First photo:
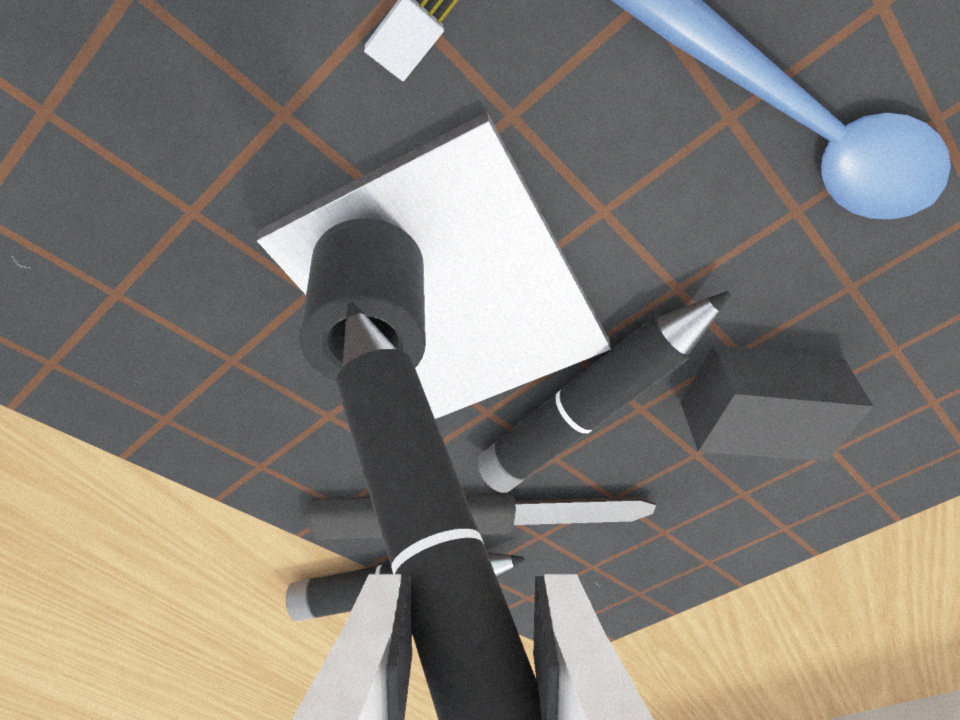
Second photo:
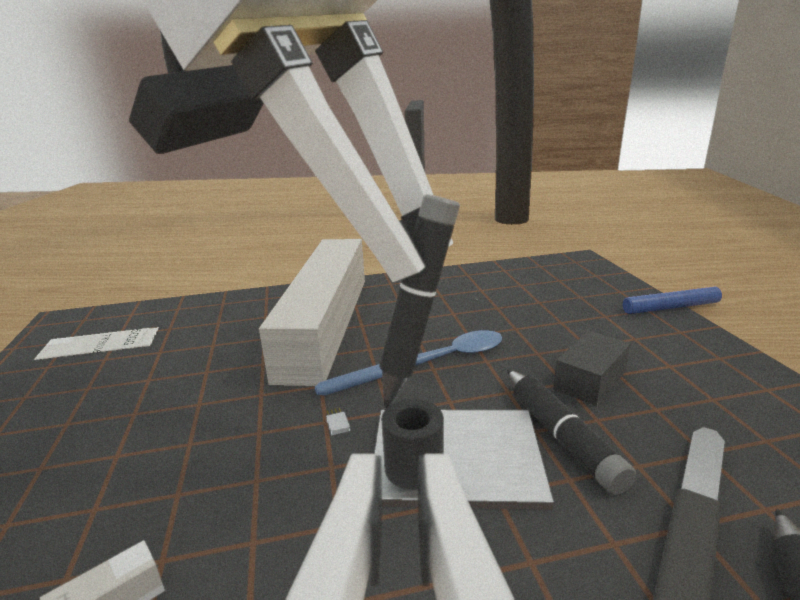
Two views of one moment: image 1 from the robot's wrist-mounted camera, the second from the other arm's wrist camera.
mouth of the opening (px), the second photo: (412, 417)
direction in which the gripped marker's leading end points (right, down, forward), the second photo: [-0.25, 0.93, 0.26]
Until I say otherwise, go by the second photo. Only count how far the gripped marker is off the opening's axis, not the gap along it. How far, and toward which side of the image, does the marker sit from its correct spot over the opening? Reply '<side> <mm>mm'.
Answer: left 13.2mm
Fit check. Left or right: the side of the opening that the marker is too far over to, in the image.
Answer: Left
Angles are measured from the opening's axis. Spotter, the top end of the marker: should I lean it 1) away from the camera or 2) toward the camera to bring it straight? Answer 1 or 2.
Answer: 2
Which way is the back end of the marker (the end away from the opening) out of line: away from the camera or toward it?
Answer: Away from the camera
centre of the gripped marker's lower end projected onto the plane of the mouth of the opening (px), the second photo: (386, 409)
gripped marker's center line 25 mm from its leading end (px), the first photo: (380, 388)
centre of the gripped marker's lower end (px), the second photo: (385, 407)
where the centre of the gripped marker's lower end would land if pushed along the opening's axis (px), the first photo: (351, 300)
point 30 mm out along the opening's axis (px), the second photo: (410, 366)
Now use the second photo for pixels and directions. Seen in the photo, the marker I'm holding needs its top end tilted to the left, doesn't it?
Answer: Yes
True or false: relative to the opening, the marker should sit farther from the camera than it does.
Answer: False
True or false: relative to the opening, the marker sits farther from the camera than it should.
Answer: True
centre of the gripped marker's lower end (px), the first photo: (351, 304)
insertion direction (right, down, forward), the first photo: [-0.06, -0.70, 0.71]
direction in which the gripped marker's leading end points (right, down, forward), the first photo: [-0.34, -0.76, 0.55]
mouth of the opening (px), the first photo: (363, 345)
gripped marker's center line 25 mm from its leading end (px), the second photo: (397, 362)
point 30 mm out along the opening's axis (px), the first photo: (357, 438)
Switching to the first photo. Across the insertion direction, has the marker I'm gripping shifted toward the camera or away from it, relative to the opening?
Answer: It has shifted toward the camera.
